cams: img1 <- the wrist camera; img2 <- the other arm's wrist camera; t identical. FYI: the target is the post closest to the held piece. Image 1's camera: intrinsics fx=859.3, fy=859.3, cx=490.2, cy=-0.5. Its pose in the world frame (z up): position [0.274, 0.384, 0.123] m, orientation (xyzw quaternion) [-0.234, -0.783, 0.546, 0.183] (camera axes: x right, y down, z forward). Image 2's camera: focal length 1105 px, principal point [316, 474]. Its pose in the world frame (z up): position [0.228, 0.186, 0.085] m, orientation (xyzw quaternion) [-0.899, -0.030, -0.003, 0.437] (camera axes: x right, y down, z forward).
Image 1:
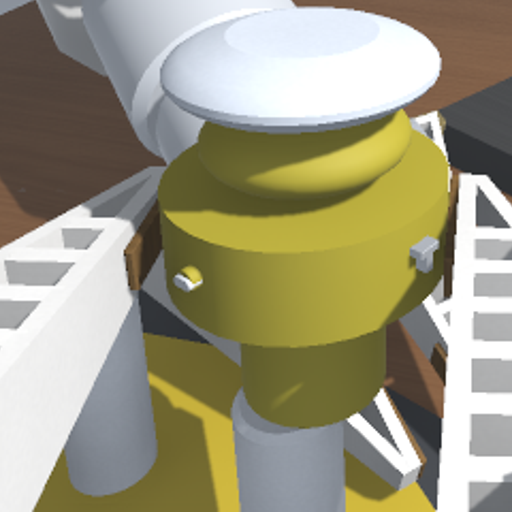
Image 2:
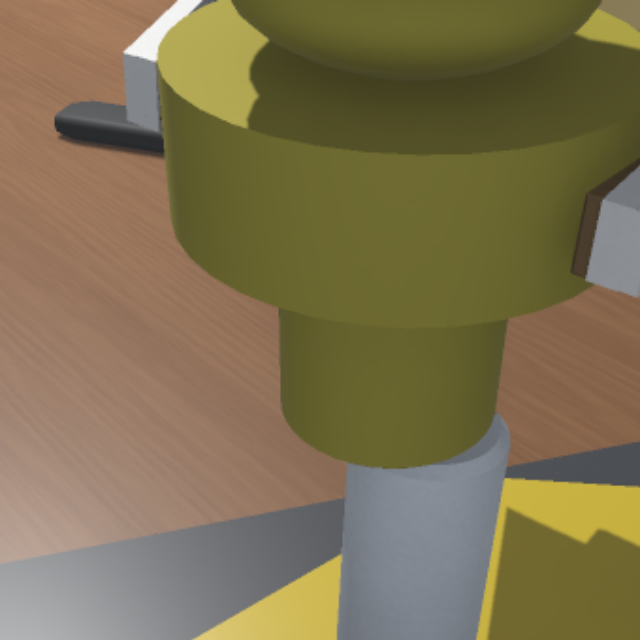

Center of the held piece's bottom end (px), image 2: [387, 402]
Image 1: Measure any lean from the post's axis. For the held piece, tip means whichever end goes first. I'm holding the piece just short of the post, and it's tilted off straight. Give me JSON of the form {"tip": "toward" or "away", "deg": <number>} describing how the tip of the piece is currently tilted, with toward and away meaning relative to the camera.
{"tip": "toward", "deg": 2}
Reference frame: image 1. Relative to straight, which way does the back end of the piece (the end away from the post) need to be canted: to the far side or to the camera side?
Camera side
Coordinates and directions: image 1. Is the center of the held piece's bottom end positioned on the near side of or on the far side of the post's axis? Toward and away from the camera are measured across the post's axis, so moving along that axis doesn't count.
Far side
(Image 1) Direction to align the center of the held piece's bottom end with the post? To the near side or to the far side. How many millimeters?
Near side, 1.2 mm
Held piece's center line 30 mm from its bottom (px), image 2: [403, 121]
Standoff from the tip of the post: 2.0 mm
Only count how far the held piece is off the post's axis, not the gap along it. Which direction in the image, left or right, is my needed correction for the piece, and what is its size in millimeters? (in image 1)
Left, 4.5 mm
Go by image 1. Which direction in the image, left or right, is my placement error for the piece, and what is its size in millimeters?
Right, 4.5 mm
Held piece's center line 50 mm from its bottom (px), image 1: [305, 84]
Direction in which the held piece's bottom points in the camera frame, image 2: [-0.01, 0.76, 0.65]
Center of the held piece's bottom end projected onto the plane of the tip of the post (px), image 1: [316, 385]
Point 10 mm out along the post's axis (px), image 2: [440, 340]
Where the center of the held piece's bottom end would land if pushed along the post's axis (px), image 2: [386, 417]
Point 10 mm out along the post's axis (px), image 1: [284, 344]
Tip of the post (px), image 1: [287, 396]
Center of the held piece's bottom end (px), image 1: [315, 375]
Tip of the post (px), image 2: [430, 422]
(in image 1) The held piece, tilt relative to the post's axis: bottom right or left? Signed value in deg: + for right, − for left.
-1
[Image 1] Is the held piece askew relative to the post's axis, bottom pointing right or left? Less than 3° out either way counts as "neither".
neither
